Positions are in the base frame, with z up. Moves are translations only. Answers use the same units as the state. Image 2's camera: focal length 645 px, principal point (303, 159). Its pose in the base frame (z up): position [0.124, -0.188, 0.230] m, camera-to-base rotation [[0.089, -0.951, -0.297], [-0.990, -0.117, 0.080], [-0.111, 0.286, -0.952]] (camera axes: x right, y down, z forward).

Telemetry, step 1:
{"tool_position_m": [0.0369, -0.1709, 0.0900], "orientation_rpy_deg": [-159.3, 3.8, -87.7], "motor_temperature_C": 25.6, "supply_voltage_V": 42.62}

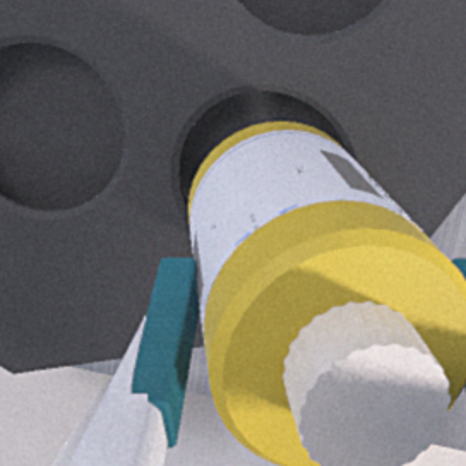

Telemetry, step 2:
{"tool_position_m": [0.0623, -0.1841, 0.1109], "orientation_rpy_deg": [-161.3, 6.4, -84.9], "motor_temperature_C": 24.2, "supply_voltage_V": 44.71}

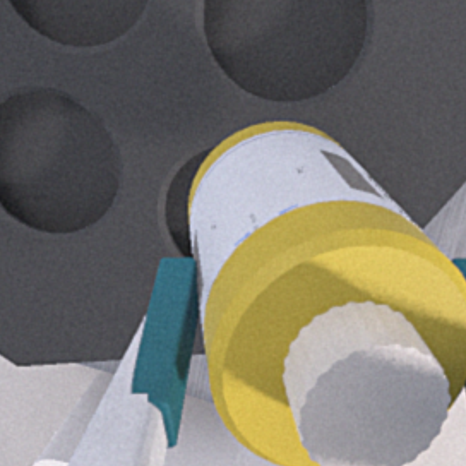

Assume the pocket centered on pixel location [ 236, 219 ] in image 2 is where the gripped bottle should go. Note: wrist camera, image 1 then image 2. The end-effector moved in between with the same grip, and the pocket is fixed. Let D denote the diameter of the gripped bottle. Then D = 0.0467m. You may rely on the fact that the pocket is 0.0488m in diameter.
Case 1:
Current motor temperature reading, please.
24.2 C

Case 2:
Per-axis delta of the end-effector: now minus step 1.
[0.0254, -0.0132, 0.0209]
